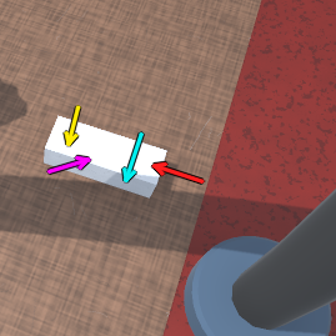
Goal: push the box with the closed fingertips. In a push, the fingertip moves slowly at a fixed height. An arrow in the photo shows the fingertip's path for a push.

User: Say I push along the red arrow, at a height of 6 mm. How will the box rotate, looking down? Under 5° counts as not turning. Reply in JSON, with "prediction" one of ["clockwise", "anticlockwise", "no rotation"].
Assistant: {"prediction": "no rotation"}
